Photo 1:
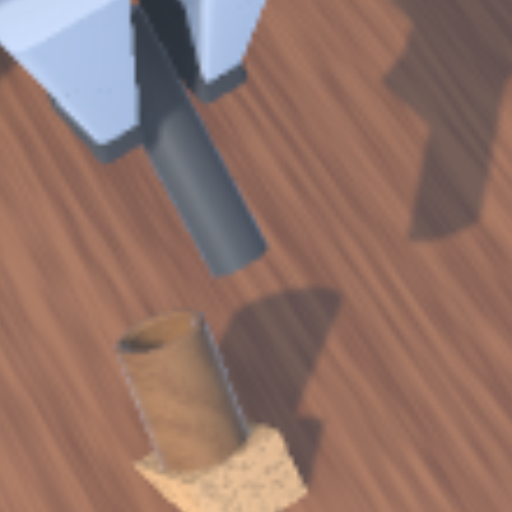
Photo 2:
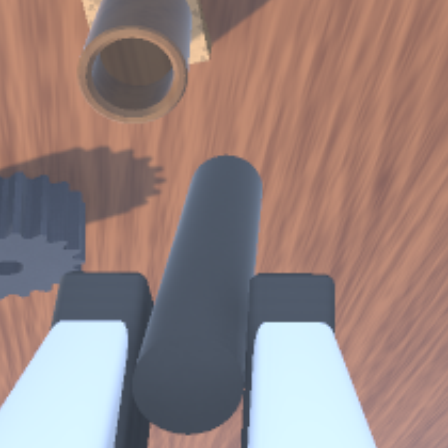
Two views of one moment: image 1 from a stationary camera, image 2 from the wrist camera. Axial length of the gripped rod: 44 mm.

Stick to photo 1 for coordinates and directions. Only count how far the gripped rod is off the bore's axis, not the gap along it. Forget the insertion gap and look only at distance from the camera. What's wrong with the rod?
Too close to the camera.
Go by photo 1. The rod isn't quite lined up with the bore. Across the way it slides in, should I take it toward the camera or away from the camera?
away
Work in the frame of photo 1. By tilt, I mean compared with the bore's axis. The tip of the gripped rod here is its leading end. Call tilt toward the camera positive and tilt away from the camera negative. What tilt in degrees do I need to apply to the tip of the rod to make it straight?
-7°
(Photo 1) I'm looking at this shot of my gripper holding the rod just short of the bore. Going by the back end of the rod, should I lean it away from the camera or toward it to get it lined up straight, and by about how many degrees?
Toward the camera, 7°
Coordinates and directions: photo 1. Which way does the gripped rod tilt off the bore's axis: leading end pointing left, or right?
right
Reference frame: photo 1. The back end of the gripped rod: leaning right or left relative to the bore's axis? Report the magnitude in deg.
7° left
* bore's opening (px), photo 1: [158, 331]
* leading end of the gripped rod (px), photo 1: [240, 260]
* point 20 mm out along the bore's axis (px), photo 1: [116, 225]
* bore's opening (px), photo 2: [132, 76]
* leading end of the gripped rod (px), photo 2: [226, 189]
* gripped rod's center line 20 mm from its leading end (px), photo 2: [213, 258]
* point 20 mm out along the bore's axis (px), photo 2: [117, 144]
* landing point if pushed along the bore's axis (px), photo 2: [225, 154]
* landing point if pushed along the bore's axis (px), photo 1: [260, 313]
